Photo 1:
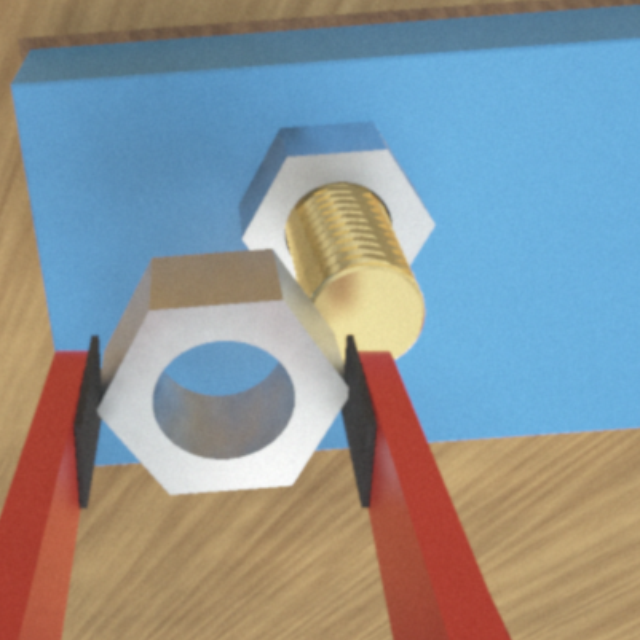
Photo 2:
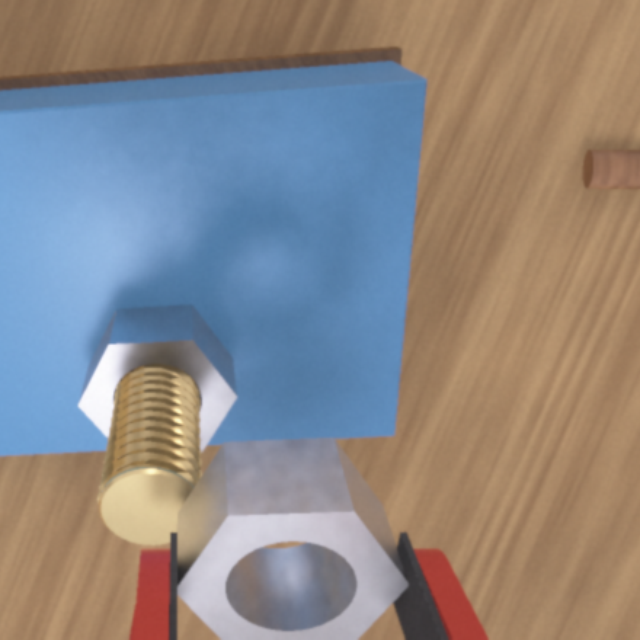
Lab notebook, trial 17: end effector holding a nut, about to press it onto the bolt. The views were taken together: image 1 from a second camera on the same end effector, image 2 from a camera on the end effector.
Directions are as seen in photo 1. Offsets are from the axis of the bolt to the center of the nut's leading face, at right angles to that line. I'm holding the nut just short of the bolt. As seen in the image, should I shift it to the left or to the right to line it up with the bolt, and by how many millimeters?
To the right, 19.0 mm
